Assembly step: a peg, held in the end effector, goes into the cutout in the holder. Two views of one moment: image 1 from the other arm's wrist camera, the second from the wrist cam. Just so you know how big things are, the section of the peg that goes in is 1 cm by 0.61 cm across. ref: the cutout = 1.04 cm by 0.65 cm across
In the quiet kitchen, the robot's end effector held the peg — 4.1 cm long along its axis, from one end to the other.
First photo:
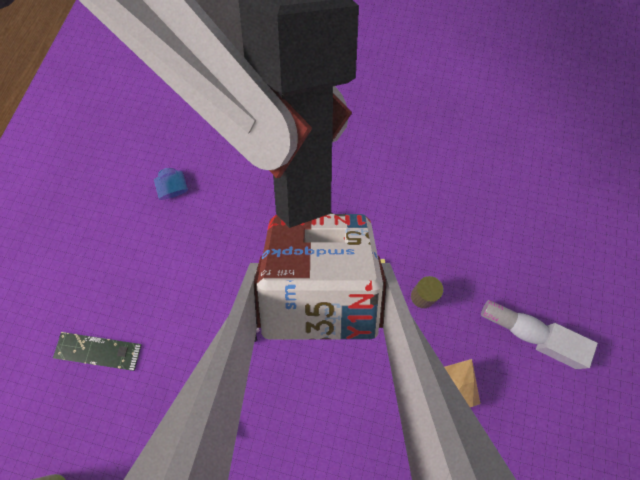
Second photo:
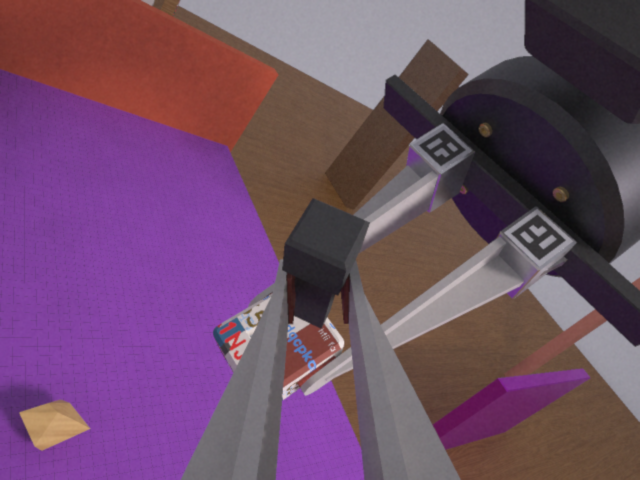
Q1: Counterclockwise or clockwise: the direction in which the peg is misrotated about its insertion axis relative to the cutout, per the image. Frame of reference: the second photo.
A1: counterclockwise
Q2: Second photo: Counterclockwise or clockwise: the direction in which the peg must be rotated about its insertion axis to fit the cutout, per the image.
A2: clockwise
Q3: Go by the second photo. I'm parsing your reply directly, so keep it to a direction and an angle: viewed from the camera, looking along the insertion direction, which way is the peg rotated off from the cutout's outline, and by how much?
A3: counterclockwise 31.0°
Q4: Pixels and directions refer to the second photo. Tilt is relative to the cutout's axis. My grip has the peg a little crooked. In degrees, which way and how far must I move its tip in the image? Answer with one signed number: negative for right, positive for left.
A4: -4.6°
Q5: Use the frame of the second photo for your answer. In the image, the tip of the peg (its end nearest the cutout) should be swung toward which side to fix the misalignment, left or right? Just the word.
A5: right
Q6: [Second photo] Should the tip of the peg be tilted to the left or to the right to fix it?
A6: The tip should be tilted to the right.
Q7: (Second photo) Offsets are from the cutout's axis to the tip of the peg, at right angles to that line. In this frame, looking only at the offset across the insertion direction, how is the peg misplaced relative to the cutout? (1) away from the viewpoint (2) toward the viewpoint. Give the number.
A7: 1
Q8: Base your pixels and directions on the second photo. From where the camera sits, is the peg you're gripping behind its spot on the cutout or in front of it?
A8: Behind
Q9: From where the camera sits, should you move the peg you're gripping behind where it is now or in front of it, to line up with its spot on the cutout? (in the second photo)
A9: In front
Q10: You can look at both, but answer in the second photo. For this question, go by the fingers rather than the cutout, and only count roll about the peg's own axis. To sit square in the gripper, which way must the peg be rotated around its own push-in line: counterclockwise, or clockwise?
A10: It must be rotated counterclockwise, by 24.8 degrees.
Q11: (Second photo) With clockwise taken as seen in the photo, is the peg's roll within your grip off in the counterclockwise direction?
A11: No
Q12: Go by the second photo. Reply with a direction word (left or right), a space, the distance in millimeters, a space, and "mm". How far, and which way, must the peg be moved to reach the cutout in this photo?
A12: left 14 mm
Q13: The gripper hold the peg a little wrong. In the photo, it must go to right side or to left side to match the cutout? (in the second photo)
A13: Left side
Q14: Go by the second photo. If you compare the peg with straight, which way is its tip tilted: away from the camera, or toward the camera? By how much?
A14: Toward the camera, 2.4 degrees
